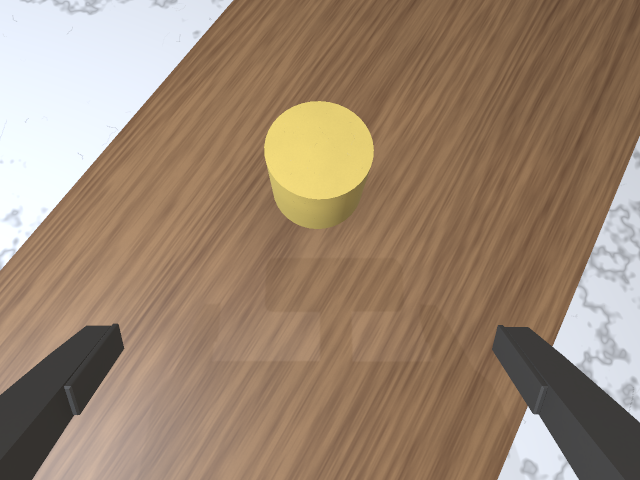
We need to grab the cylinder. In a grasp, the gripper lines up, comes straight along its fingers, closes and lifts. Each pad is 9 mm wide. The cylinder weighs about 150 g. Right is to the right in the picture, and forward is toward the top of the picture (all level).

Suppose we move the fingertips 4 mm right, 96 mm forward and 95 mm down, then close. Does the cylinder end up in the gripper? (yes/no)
yes

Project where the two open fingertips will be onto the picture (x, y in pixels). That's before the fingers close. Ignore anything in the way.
[227, 175] and [409, 177]

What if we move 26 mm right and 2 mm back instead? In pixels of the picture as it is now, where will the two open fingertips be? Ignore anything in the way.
[212, 342] and [582, 343]

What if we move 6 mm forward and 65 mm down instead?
[190, 328] and [428, 329]

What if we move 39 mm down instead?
[168, 340] and [449, 340]

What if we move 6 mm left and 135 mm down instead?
[212, 345] and [386, 345]
